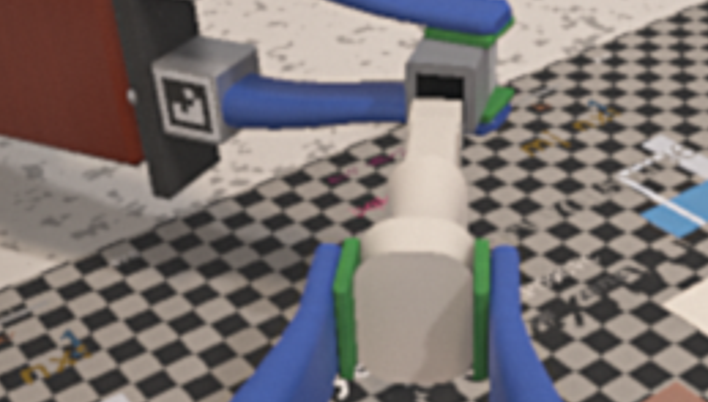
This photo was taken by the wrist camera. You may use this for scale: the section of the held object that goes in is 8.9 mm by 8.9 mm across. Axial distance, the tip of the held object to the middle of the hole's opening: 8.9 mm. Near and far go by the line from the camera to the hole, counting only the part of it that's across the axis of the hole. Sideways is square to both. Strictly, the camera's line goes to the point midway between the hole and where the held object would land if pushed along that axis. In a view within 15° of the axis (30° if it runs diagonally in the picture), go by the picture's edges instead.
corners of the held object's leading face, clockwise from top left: x=414, y=100, x=460, y=100, x=460, y=144, x=415, y=144
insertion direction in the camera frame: [0.21, -0.59, 0.78]
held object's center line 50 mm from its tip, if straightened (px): x=361, y=269
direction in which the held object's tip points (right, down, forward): [0.02, -0.52, 0.85]
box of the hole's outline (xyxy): [415, 72, 464, 122]
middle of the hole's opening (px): x=440, y=97
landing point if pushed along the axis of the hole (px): x=448, y=102
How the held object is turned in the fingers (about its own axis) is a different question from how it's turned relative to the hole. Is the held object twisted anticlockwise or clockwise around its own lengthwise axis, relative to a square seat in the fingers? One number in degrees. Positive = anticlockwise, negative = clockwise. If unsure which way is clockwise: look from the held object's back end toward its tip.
0
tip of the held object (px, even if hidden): x=437, y=122
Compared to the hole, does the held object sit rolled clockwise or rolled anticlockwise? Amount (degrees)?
0°
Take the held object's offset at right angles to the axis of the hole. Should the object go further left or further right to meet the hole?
left
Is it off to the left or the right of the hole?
right
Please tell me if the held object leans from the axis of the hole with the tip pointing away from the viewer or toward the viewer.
away
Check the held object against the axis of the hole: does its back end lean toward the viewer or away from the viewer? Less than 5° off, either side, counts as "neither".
toward
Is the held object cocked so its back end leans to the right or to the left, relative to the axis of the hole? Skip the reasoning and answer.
right
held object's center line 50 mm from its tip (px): x=423, y=243
